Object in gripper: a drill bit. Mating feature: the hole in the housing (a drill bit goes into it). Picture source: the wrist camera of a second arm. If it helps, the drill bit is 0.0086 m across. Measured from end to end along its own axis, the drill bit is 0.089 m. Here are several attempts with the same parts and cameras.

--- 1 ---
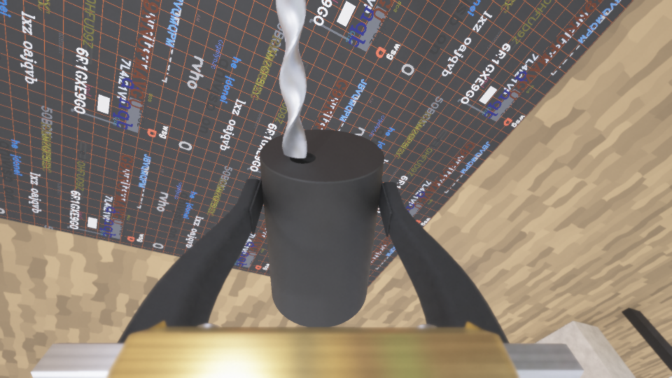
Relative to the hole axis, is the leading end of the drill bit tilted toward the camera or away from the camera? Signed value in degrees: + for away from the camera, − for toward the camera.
-2.5
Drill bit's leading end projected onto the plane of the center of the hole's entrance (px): [294, 158]
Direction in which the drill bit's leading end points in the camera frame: [-0.04, 0.88, 0.48]

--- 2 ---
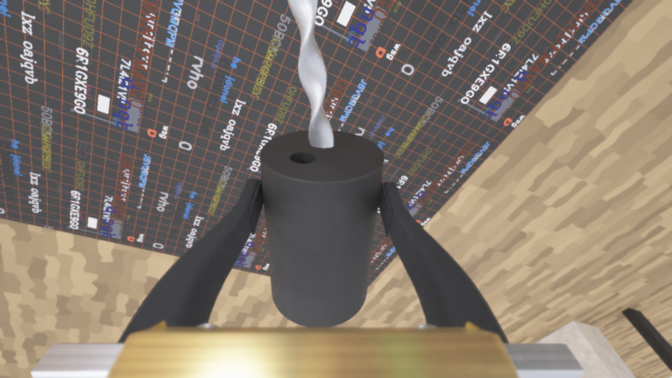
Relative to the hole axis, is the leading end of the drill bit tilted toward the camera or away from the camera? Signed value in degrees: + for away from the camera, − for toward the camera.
1.6
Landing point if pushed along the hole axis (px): [321, 158]
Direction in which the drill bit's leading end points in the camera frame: [0.10, 0.83, 0.55]

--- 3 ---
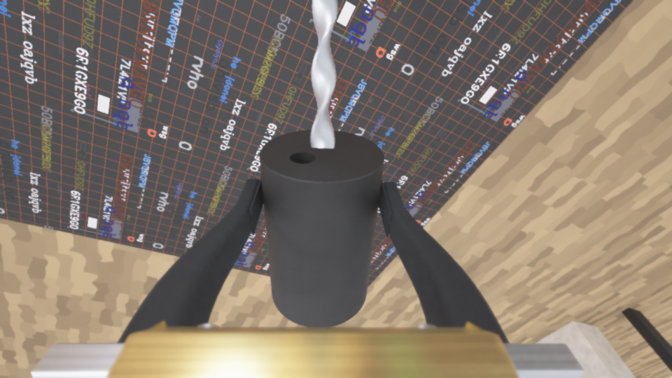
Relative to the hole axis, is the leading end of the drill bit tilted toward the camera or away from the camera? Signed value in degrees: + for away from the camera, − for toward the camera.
-21.2
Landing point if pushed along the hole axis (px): [322, 158]
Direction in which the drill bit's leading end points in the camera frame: [-0.03, 0.98, 0.17]

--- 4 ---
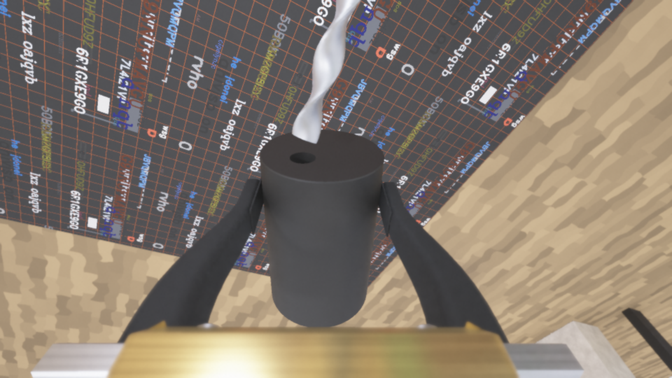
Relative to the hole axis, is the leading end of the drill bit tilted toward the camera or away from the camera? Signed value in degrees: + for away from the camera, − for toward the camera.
-9.2
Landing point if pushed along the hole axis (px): [304, 171]
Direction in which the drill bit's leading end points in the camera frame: [-0.33, 0.89, 0.33]

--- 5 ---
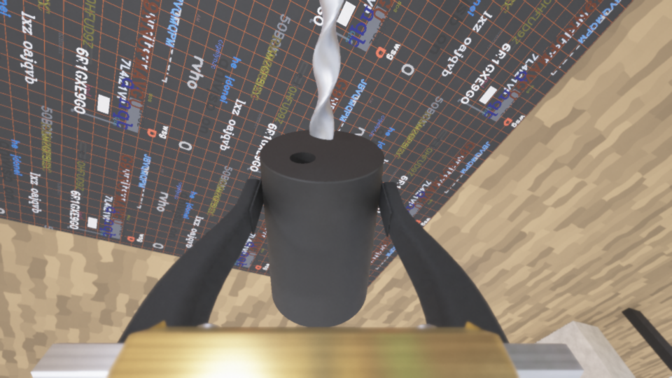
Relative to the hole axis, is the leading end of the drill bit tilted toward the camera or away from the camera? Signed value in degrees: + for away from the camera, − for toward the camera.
0.5
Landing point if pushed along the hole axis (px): [320, 158]
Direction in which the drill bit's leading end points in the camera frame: [-0.09, 0.85, 0.52]
